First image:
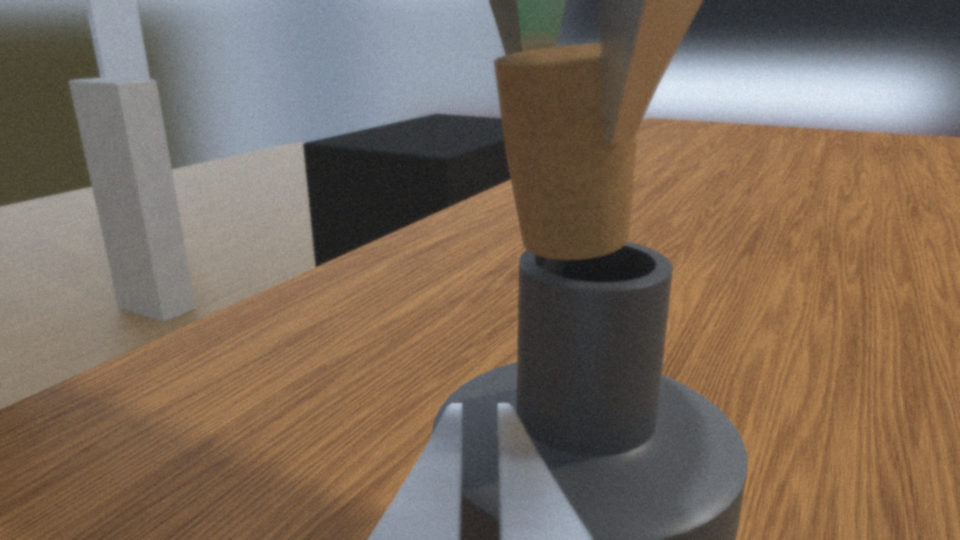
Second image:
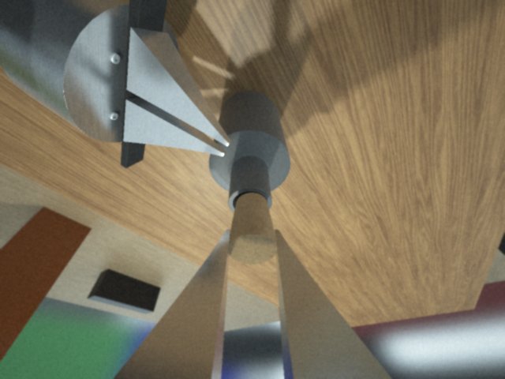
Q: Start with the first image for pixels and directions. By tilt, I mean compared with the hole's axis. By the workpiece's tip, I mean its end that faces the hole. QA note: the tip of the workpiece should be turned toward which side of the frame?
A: Left

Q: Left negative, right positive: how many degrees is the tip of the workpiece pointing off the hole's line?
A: 5.2°

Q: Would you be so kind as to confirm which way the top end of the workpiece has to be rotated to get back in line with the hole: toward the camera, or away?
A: Away

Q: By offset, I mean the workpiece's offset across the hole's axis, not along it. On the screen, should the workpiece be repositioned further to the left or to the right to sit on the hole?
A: It should be repositioned further to the right.

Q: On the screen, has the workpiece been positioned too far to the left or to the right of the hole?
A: It has been positioned too far to the left.

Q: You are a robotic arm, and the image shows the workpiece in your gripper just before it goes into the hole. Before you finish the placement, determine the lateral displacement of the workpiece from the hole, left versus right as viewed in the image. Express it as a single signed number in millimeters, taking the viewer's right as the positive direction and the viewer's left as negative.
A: -4.1 mm

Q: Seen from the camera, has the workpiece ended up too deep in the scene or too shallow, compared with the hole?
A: Too shallow
